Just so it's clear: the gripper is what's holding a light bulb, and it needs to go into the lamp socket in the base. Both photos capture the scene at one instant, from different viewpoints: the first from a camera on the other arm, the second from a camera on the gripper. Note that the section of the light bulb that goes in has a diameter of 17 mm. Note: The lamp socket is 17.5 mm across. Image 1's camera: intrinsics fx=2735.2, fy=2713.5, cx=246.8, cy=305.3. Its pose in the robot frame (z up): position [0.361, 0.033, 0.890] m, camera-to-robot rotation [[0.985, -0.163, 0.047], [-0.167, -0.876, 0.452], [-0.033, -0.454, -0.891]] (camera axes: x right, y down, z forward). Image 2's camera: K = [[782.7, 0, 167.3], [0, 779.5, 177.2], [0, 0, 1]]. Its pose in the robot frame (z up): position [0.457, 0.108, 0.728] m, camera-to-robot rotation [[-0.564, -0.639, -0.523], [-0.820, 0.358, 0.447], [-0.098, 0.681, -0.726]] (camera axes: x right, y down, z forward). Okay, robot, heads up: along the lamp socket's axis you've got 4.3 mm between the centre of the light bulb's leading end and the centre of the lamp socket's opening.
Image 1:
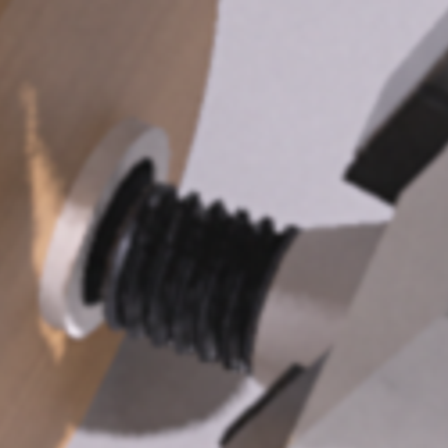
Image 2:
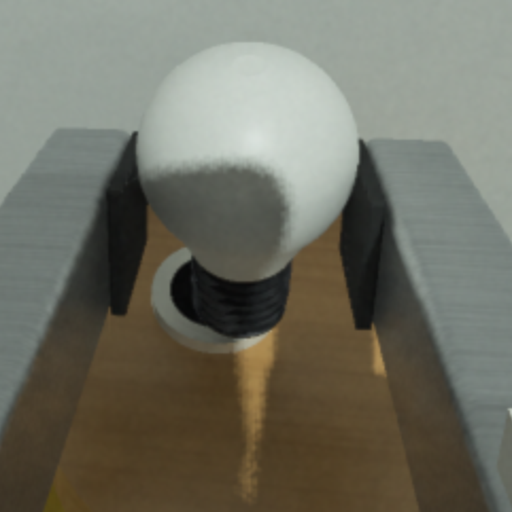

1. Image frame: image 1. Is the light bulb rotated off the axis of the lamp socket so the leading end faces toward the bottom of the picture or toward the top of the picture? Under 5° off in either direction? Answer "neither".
neither

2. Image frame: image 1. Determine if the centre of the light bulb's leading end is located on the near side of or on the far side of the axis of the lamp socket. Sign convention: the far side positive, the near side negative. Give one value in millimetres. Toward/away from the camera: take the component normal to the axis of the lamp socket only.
-6.7

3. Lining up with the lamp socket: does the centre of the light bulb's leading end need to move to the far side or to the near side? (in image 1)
far side

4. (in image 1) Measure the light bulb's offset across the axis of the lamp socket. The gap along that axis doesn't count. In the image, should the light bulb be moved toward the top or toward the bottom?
Top
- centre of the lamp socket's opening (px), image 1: (118, 232)
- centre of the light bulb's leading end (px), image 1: (133, 255)
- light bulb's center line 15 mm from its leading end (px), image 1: (267, 299)
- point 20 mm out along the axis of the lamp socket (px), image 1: (289, 302)
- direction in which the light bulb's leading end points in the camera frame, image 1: [-0.92, -0.31, 0.24]
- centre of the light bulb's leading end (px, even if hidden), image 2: (239, 300)
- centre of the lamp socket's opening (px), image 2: (216, 289)
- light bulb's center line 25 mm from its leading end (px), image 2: (243, 206)
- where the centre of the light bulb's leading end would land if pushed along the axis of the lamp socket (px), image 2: (238, 315)
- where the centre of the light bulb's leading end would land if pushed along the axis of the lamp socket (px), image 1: (96, 239)
